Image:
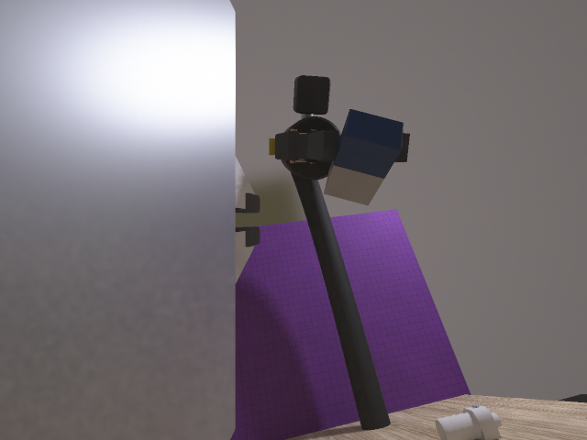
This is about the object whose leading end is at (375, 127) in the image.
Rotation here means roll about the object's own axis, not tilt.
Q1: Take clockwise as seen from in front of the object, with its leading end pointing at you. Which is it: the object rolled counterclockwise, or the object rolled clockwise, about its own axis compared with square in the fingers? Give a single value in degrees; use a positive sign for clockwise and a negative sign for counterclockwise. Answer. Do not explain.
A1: 17.9
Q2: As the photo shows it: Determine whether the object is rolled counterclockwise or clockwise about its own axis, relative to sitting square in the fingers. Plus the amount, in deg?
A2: Clockwise, 17.9 deg
